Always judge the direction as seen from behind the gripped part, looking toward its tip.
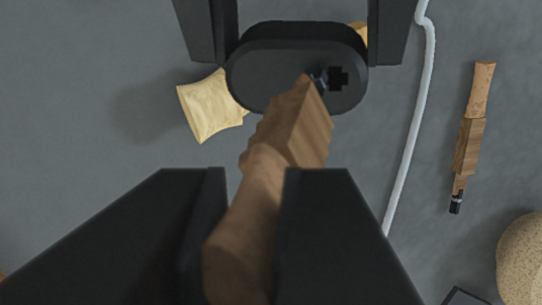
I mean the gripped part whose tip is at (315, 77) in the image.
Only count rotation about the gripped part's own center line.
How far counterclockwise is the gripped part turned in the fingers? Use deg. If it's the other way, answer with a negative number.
+25
